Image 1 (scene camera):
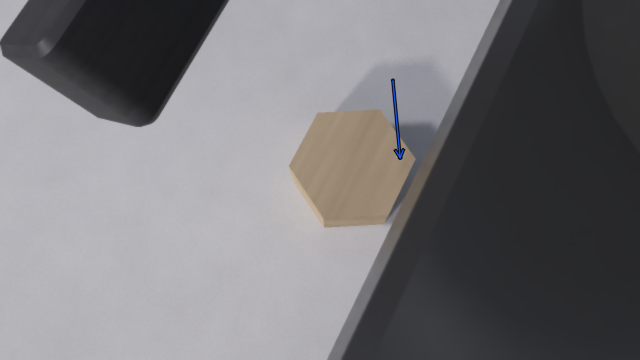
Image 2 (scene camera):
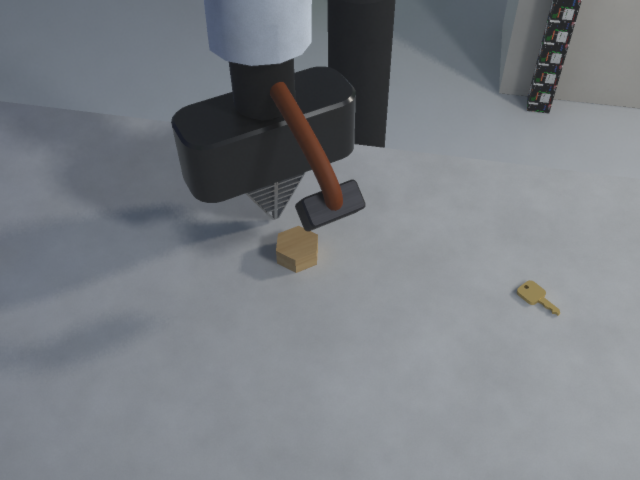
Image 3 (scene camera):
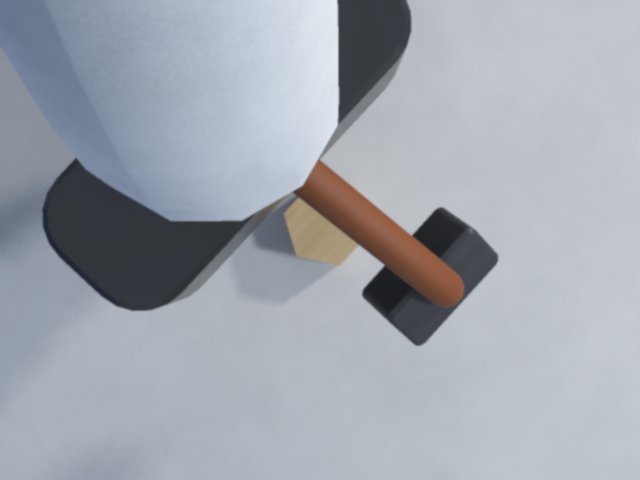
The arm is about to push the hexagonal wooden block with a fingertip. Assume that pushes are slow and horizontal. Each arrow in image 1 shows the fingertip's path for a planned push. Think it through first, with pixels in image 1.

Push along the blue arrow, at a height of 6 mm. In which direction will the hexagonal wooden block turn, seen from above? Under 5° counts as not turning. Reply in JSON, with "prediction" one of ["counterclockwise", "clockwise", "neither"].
Center of mass: [351, 169]
Path: [392, 80] to [400, 157]
Looking along the push, its line passes 17 mm left of the center of mass.
Pushing on the left turns it clockwise.
Answer: {"prediction": "clockwise"}
